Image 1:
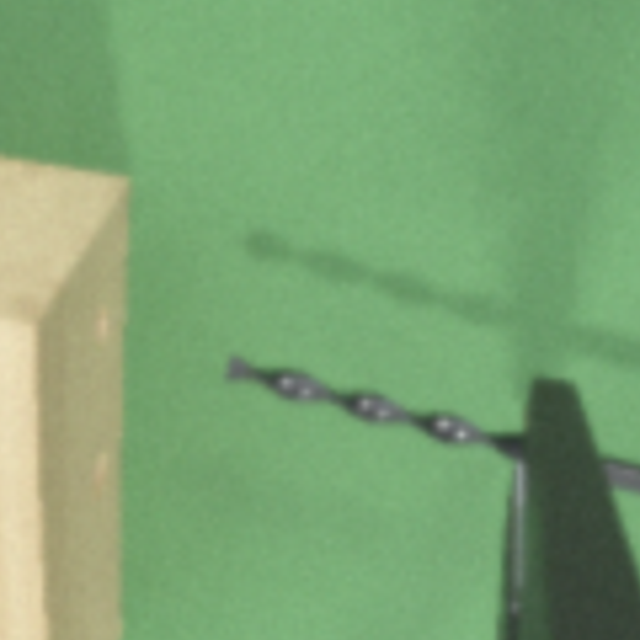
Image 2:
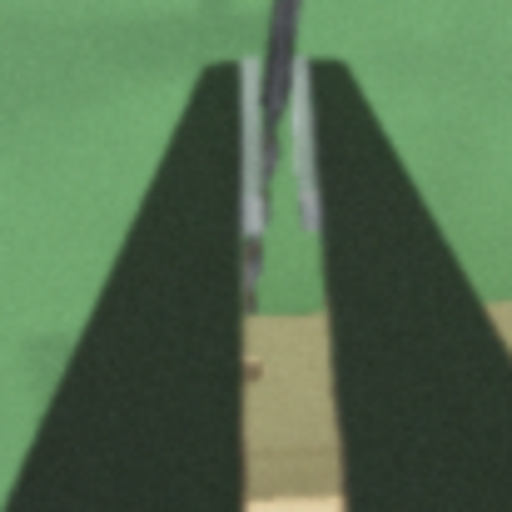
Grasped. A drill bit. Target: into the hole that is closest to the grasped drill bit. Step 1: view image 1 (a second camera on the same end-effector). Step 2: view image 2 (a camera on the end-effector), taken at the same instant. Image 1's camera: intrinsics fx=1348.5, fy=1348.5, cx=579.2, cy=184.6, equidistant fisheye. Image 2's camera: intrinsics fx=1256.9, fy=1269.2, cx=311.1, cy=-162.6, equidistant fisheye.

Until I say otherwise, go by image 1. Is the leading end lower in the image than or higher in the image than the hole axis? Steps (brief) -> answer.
Leading end at [228, 366], hole at [100, 328]
Gap along the axis ≈ 13.9 mm
Pushed straight in, it lands at [93, 344]
Its miss has a component of 16.2 px down in the image
Scale that way ≈ 9.9 px/mm
Offset = 16.2 / 9.9 = 1.6 mm
=> lower
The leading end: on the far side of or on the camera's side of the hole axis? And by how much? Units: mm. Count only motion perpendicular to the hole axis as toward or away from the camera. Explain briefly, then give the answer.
Image 1: leading end at [228, 366], hole at [100, 328]
Image 2: leading end at [244, 309], hole at [247, 370]
Let g be the gap along the axis, d the offset away from image 1's camera, and s the offset downward in image 1
s ≈ 1.6 mm
In image 1 it looks 13.1 mm out along the axis: 0.98 g + 0.22 d = 13.1
In image 2 it looks 0.1 mm across the axis (right is positive): 0.56 d + 0.83 s = 0.1
Solving: g = 13.9 mm, d = -2.2 mm
=> camera's side, 2.2 mm
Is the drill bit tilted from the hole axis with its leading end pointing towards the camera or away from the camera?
towards
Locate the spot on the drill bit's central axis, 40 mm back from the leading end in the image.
[608, 471]
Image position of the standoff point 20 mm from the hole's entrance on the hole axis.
[292, 360]
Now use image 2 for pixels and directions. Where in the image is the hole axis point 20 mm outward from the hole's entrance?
[239, 258]
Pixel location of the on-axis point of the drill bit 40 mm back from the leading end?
[282, 34]
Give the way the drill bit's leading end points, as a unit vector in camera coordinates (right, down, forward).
[-0.13, 0.92, 0.37]
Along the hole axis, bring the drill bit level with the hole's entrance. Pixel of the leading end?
[249, 385]
